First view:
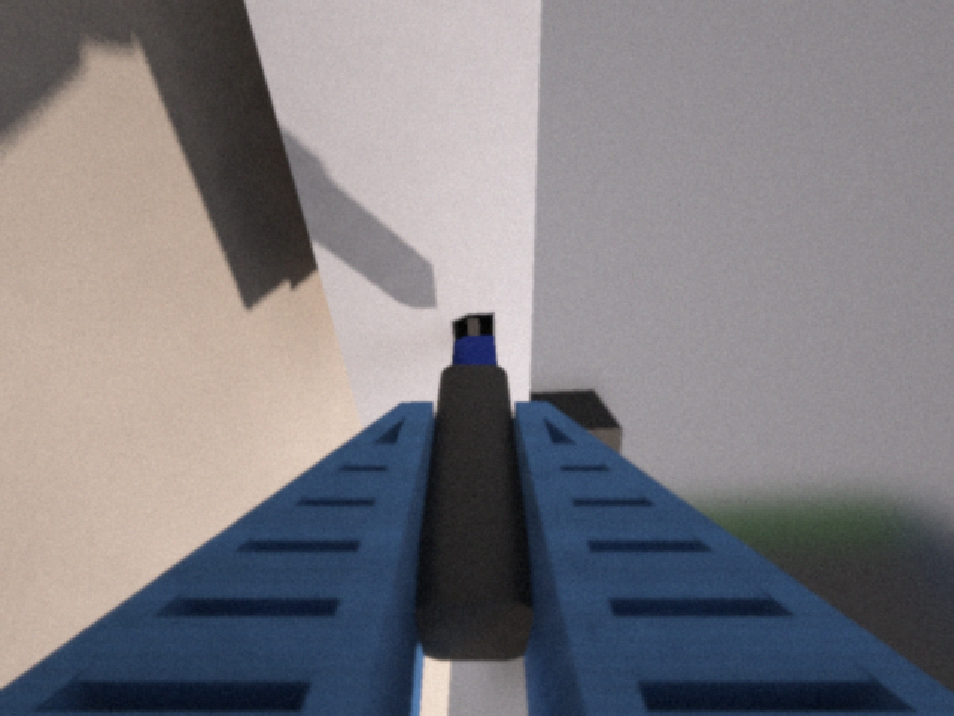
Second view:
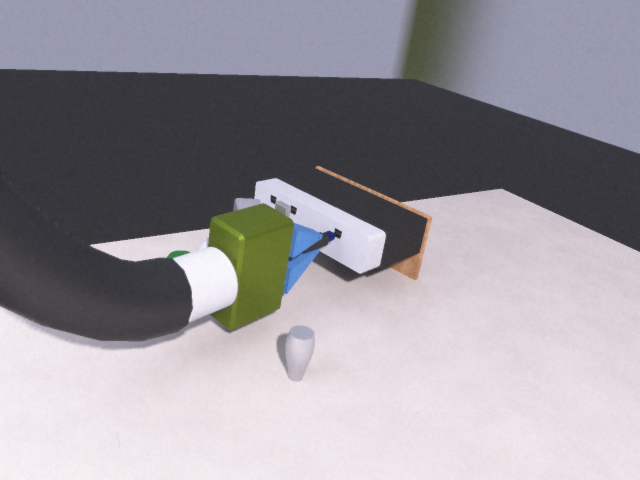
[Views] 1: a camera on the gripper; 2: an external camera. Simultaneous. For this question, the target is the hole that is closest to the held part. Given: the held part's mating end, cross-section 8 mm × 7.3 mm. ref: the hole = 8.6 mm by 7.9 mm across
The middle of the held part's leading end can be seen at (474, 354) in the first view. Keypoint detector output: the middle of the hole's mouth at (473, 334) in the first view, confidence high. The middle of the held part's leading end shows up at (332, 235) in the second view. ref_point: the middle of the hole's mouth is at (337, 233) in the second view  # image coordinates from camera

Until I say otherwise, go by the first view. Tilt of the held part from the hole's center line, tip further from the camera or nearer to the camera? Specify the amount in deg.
2.7° nearer
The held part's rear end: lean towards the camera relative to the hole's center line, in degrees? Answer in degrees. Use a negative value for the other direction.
-2.7
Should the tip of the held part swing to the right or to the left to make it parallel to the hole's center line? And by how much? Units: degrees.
0.6° left
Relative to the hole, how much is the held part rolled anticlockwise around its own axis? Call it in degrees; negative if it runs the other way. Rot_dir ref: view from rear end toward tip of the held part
-3.1
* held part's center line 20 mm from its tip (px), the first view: (474, 433)
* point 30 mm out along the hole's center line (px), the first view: (475, 439)
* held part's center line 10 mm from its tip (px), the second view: (325, 238)
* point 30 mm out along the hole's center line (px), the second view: (315, 240)
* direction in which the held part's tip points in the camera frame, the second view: [0.66, -0.24, 0.71]
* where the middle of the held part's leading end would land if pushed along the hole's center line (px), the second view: (337, 233)
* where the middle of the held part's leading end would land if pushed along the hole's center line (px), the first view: (473, 334)
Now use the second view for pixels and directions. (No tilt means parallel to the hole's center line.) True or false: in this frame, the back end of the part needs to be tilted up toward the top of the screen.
True
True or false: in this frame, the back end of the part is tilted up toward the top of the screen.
False
